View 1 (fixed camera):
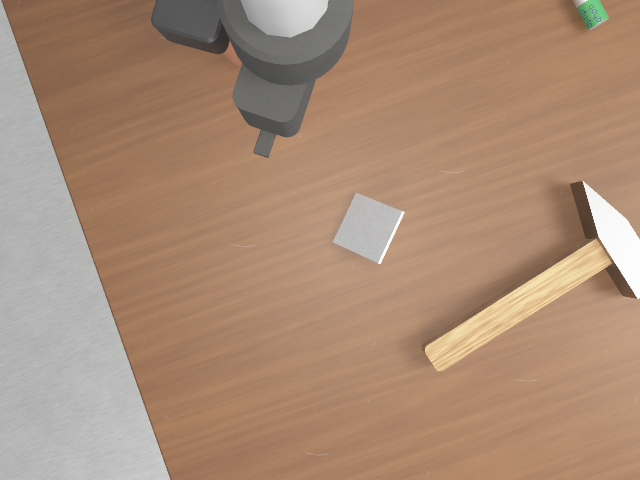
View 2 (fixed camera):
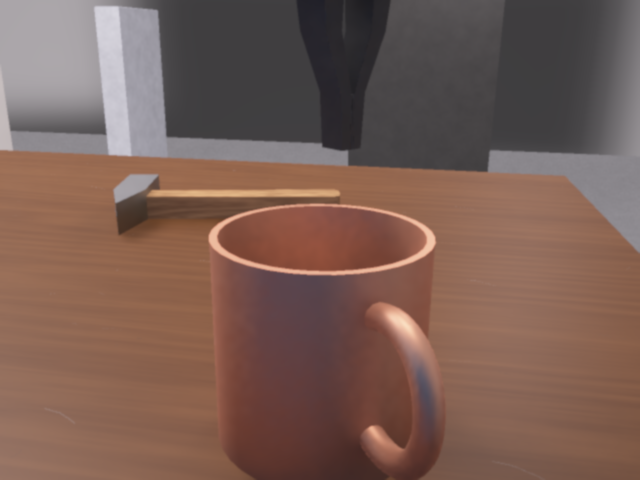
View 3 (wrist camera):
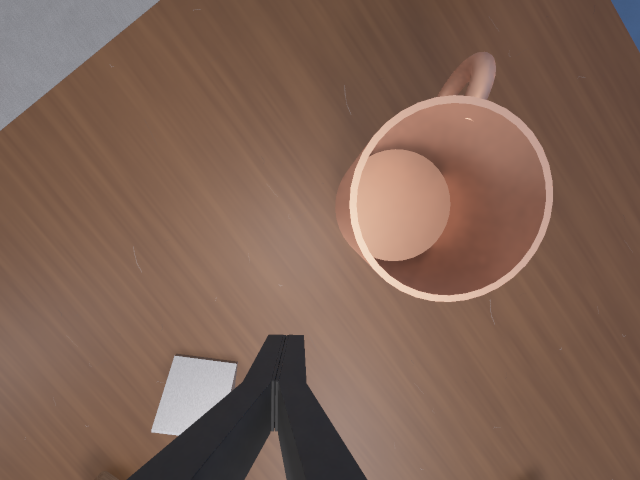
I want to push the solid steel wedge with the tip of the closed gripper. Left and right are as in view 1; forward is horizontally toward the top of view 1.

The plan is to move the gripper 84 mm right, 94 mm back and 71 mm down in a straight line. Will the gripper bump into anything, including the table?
No.
